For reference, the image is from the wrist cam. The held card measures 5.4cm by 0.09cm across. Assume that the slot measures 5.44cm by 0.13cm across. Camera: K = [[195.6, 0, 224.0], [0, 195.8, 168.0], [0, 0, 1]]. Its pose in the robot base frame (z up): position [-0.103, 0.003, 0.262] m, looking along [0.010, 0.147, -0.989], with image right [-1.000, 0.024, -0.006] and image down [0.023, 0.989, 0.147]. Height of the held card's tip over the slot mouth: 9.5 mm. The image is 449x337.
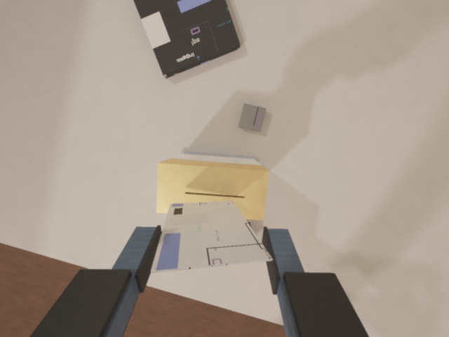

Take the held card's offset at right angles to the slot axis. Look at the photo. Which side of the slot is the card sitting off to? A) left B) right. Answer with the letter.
A

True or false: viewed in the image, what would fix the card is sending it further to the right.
True

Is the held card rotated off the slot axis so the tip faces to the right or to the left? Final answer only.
left

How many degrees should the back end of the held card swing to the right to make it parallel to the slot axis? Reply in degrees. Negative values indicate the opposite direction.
-10

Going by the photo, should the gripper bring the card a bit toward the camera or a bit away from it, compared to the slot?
A bit toward the camera, 7 mm.

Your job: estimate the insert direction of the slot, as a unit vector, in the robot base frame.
[0.00, 0.00, -1.00]

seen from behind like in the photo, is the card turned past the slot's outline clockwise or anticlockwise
anticlockwise

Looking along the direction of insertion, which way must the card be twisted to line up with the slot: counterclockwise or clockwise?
clockwise

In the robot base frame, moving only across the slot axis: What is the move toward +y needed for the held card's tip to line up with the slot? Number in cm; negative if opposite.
-0.4

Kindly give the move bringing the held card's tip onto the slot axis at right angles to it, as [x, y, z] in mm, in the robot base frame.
[-10.6, -3.6, 0.0]

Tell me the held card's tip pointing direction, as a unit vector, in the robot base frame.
[0.18, -0.01, -0.98]

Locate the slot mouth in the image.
x=214, y=195

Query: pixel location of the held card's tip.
x=202, y=202

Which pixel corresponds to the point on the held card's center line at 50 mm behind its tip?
x=207, y=228

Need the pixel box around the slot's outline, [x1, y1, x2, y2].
[186, 192, 243, 197]

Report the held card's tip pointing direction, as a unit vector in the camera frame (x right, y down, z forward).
[-0.18, -0.15, 0.97]

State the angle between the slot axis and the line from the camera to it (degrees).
17°

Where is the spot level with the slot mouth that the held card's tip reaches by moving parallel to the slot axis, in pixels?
x=203, y=199
